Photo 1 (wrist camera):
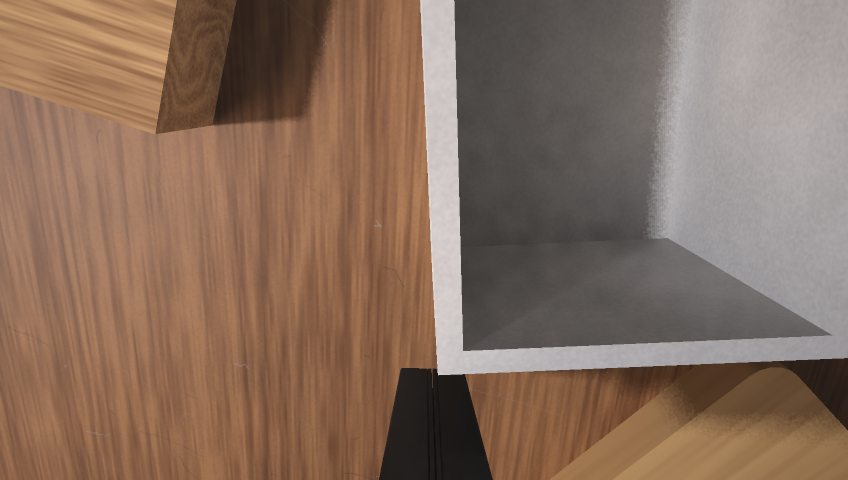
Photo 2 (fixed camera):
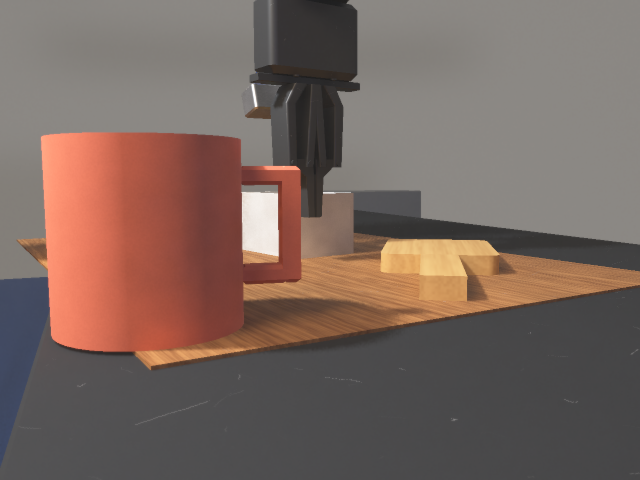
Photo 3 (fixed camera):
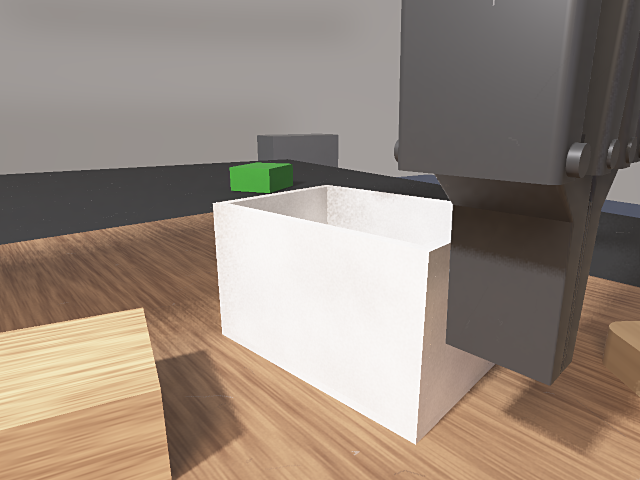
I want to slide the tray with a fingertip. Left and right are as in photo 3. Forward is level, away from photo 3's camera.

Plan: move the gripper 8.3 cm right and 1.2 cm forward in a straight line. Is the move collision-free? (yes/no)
yes
